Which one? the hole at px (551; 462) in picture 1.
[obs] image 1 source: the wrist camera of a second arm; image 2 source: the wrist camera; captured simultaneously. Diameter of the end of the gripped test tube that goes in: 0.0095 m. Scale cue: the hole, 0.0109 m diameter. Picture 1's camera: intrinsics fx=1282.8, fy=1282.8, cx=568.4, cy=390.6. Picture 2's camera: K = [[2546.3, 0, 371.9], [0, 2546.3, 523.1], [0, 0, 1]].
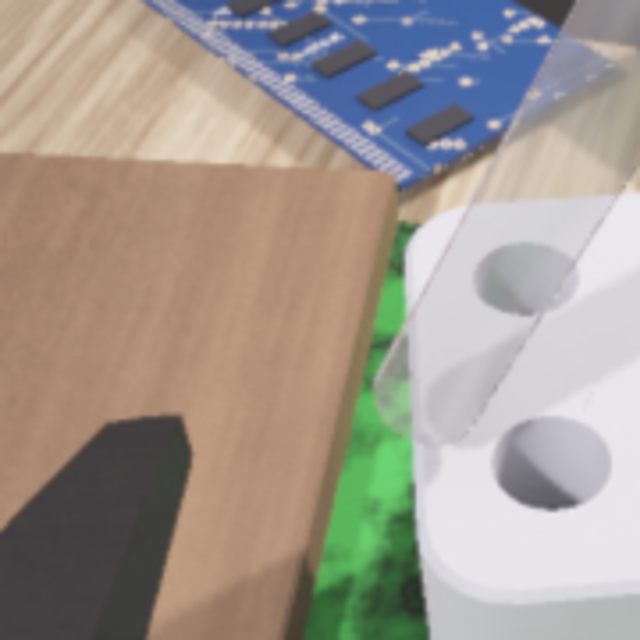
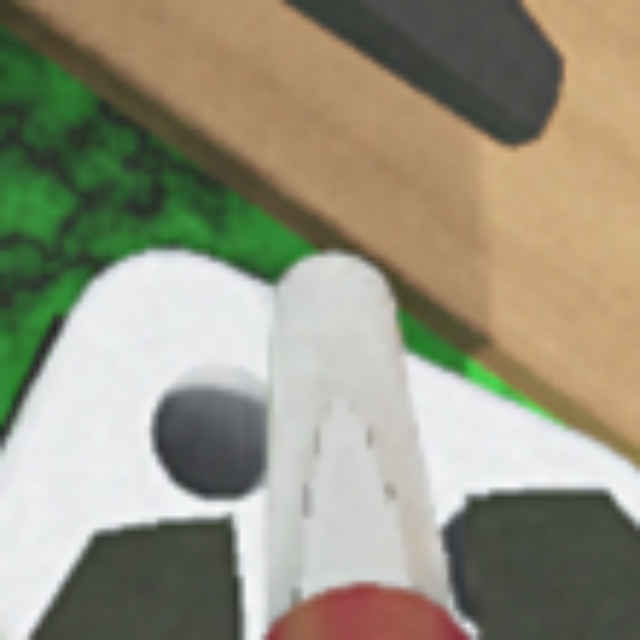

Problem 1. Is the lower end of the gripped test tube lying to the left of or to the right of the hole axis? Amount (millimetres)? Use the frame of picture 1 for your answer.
11 mm left
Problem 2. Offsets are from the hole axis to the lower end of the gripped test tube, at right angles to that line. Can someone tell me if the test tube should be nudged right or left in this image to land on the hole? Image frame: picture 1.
It should be nudged right.
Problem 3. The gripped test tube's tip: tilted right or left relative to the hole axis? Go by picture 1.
left
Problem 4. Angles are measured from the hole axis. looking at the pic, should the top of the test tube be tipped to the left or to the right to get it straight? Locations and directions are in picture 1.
left
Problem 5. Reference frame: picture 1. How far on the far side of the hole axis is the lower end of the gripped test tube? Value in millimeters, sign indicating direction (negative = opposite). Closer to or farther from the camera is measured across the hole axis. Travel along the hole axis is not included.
3
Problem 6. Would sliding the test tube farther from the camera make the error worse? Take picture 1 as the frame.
Yes
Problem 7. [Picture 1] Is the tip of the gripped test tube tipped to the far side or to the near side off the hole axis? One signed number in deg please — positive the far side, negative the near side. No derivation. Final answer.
-1.6
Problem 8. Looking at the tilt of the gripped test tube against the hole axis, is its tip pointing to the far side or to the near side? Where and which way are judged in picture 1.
near side
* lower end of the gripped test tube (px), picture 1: [421, 407]
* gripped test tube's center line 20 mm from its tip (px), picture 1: [516, 245]
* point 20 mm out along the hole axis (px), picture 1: [553, 301]
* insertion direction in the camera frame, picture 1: [-0.02, 0.66, 0.75]
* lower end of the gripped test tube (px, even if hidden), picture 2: [332, 313]
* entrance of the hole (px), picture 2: [220, 433]
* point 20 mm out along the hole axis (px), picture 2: [265, 392]
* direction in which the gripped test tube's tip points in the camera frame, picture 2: [-0.03, -0.30, 0.95]
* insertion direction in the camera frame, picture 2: [-0.21, 0.11, 0.97]
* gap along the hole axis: 5 mm
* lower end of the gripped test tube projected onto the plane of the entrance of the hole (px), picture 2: [320, 324]
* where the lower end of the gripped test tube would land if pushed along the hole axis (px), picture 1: [425, 440]
